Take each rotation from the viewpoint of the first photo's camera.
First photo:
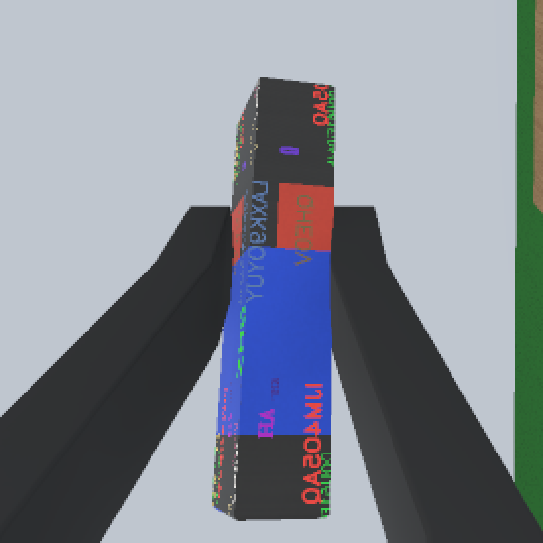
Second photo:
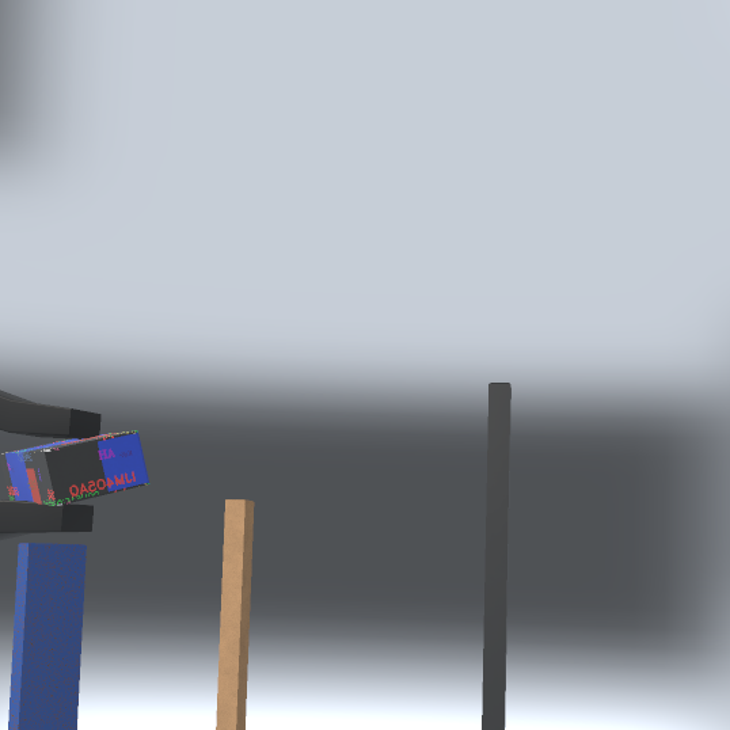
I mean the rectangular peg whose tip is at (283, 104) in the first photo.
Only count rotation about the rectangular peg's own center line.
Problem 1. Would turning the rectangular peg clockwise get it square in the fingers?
no
